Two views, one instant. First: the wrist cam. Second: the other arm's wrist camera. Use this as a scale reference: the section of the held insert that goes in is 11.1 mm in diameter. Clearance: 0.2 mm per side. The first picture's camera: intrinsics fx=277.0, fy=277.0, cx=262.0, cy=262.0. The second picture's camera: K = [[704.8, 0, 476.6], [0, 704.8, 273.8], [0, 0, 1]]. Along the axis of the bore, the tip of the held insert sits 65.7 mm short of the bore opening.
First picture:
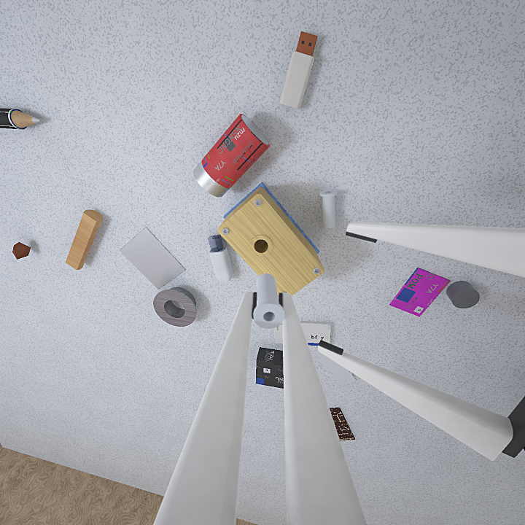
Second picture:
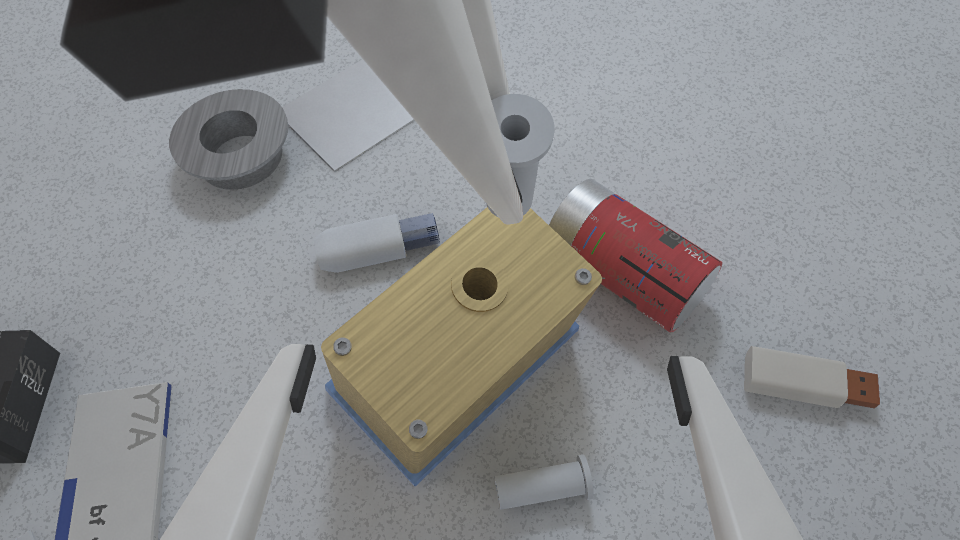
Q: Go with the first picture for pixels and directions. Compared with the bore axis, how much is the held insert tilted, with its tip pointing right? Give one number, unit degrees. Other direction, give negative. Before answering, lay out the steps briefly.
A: Tip at (265,281)
30 mm back along its center line: (268,314)
If it were straight, that would be at (264,308)
The difference has a component of 4.8 px right
At about 2.08 px/mm, that's 4.8 / 2.08 = 2.3 mm
Its rear end leans asin(2.3 / 30) = 4° that way, so its tip points left
Answer: -4
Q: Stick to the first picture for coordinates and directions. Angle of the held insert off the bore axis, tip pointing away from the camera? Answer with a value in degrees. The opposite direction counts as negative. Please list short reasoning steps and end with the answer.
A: Tip at (265,281)
30 mm back along its center line: (268,314)
If it were straight, that would be at (264,308)
The difference has a component of 5.4 px away from the camera
At about 1.8 px/mm, that's 5.4 / 1.8 = 3.0 mm
Its rear end leans asin(3.0 / 30) = 6° that way, so its tip points towards the camera
Answer: -6
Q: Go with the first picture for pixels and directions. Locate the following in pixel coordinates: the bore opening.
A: (261,246)
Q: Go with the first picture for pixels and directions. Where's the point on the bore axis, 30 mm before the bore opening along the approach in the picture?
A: (259,259)
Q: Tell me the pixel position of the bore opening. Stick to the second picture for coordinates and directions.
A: (479,283)
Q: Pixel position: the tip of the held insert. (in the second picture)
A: (508,197)
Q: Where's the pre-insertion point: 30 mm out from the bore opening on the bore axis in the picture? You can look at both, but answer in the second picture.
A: (490,243)
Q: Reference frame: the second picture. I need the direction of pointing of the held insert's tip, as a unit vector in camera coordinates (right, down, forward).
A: [0.00, 0.32, 0.95]
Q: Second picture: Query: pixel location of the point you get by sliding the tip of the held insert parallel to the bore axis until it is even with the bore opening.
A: (480,298)
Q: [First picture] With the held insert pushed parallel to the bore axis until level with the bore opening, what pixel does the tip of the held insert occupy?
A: (267,246)
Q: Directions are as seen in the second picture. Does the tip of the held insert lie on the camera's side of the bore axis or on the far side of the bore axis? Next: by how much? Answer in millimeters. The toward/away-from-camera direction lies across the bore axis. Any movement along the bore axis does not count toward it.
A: 5.0 mm to the camera's side
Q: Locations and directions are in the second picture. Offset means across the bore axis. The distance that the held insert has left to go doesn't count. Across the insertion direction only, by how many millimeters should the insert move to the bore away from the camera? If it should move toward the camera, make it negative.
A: +5.0 mm
